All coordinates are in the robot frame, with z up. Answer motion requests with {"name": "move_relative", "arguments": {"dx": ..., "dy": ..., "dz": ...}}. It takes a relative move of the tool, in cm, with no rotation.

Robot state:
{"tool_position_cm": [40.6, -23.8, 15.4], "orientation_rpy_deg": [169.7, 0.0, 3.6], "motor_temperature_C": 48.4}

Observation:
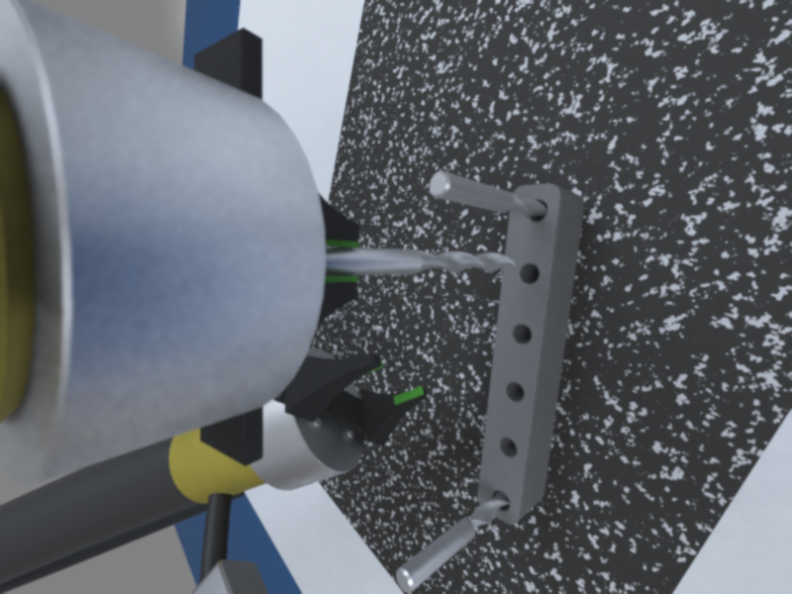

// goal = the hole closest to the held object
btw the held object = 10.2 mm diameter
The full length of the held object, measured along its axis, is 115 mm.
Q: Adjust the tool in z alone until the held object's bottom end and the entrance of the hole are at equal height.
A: {"name": "move_relative", "arguments": {"dx": 0.0, "dy": 0.0, "dz": -2.4}}
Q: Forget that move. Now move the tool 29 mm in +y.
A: {"name": "move_relative", "arguments": {"dx": 0.0, "dy": 2.9, "dz": 0.0}}
